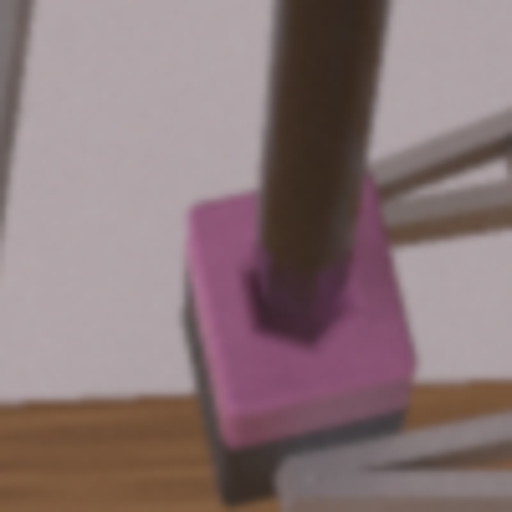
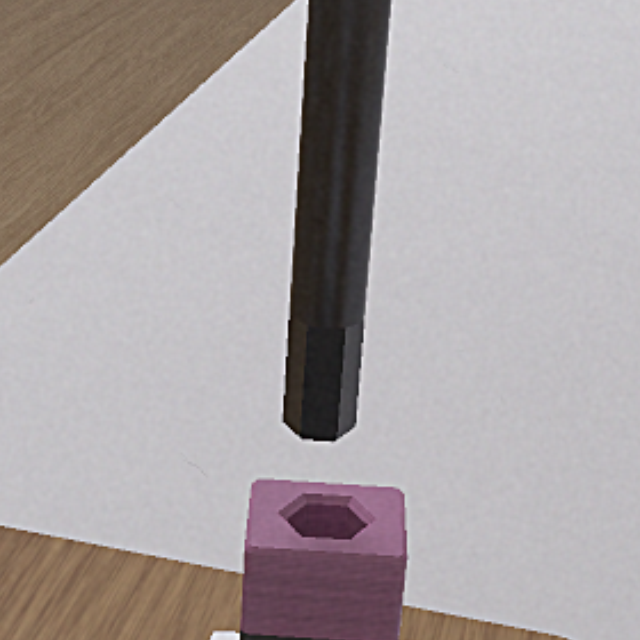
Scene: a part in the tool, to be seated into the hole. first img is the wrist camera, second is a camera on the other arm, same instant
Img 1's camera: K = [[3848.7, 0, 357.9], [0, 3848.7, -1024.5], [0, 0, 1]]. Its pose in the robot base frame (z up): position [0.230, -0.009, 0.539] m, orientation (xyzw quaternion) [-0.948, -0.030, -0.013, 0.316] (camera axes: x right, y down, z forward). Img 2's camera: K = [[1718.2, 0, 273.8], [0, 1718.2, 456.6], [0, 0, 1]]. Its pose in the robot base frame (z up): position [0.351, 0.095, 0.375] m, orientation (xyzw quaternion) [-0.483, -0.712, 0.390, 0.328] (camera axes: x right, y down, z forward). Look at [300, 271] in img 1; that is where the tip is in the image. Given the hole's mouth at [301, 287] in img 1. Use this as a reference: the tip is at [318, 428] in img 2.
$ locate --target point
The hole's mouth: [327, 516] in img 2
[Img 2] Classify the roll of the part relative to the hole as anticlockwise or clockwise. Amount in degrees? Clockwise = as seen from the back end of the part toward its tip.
0.0 deg
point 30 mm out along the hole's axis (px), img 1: [321, 127]
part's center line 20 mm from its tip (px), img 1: [313, 165]
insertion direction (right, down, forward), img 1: [-0.05, 0.57, 0.82]
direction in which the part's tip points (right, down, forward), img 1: [-0.05, 0.57, 0.82]
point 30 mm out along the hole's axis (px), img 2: [354, 162]
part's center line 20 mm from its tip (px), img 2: [336, 188]
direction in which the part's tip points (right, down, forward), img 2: [-0.05, 0.88, 0.47]
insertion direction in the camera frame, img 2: [-0.05, 0.88, 0.48]
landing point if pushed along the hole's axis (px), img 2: [312, 511]
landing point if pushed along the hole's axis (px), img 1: [296, 308]
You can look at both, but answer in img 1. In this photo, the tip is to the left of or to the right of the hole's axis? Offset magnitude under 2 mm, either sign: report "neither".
neither
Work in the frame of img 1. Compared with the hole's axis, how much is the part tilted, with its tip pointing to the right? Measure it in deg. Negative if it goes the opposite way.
0.1
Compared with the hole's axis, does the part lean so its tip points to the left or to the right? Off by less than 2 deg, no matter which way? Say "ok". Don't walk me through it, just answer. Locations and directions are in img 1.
ok
